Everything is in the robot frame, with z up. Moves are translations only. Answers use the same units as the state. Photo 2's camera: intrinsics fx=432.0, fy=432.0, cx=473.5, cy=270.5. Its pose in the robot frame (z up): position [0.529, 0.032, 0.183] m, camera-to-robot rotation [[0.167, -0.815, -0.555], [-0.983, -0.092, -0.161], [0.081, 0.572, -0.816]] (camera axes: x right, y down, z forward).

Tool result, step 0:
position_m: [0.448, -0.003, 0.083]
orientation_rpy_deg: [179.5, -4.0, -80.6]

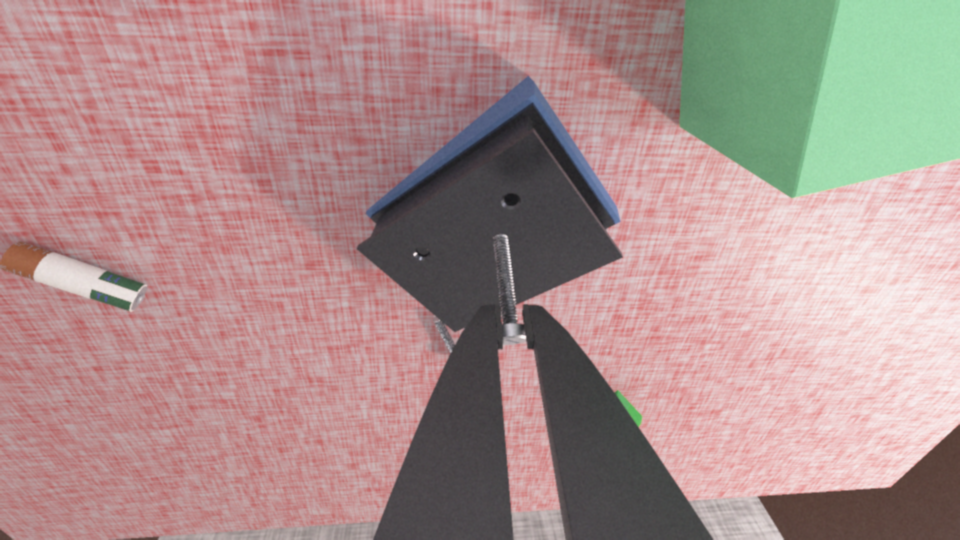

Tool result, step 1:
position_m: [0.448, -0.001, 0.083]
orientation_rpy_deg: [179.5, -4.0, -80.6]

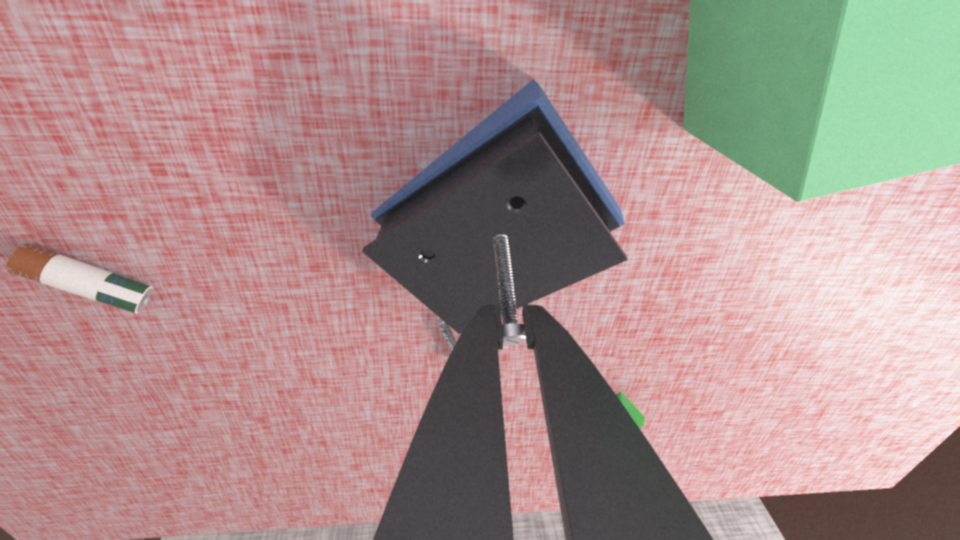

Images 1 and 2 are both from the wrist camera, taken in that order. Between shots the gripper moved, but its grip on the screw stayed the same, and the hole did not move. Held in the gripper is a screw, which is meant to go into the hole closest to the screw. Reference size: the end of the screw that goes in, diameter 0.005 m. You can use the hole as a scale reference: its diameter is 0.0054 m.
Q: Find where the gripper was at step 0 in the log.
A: [0.448, -0.003, 0.083]
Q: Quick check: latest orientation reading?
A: [179.5, -4.0, -80.6]
